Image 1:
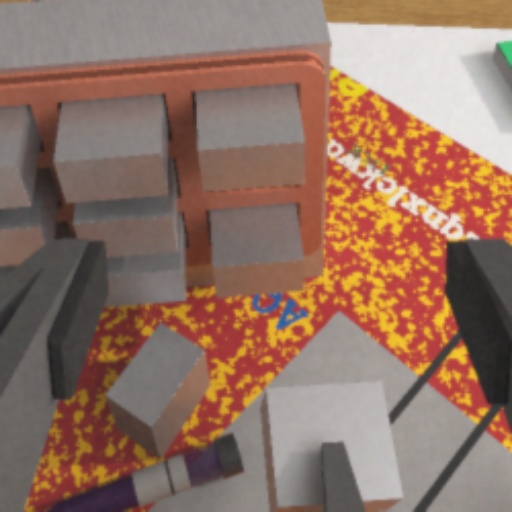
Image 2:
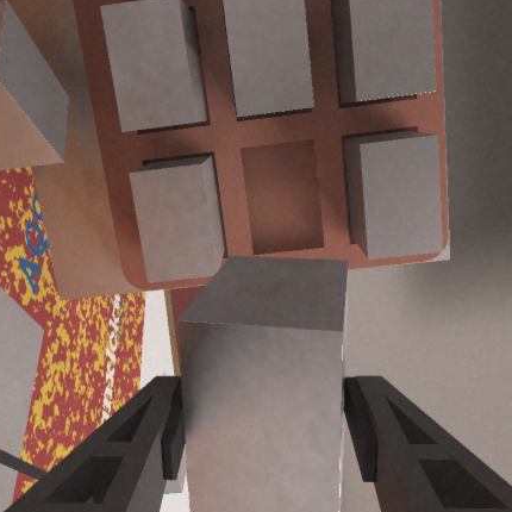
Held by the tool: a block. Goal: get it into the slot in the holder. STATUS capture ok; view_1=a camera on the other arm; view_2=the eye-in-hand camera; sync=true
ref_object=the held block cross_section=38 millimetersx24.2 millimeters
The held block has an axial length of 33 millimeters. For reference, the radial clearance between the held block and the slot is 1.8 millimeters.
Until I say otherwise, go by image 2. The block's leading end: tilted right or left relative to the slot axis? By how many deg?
Right, 10 deg

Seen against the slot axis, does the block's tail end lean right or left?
Left
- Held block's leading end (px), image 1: [319, 394]

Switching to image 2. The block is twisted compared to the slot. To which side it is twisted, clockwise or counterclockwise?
Clockwise

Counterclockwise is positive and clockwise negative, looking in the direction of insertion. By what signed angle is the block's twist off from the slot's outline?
-6°

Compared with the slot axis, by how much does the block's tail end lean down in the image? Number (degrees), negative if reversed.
2

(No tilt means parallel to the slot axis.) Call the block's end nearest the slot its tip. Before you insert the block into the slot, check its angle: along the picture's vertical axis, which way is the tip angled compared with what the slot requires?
Up
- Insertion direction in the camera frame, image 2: [0.05, -0.23, 0.97]

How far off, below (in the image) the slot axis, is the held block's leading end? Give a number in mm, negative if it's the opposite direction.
16.0

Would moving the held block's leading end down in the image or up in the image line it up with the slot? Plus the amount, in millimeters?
Up, 16.0 mm

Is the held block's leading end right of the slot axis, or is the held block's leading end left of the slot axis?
Left

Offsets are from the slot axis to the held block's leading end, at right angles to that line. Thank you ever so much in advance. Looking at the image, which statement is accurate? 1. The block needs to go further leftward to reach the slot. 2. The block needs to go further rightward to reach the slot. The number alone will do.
2
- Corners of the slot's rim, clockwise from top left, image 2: [239, 148], [314, 138], [324, 247], [253, 255]
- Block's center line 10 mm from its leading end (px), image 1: [323, 427]

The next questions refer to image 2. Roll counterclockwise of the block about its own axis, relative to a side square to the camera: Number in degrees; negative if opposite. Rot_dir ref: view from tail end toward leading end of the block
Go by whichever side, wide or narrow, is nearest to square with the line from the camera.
15
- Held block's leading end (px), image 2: [288, 343]
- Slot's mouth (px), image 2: [282, 198]
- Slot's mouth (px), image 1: [250, 172]
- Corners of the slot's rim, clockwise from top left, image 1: [198, 155], [300, 146], [300, 188], [204, 196]
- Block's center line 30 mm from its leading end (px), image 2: [263, 428]
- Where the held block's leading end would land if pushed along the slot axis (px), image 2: [277, 239]
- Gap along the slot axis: 92.3 mm
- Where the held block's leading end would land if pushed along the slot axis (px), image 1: [288, 175]
